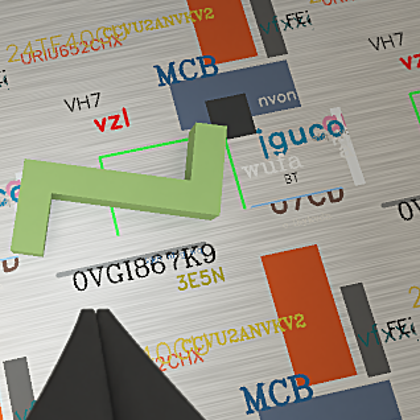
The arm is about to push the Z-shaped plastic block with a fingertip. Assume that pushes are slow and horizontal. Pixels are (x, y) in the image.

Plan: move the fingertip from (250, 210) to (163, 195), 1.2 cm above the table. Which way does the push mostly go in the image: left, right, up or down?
left

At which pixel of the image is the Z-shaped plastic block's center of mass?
(119, 190)

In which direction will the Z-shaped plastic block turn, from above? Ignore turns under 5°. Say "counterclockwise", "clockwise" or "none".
none
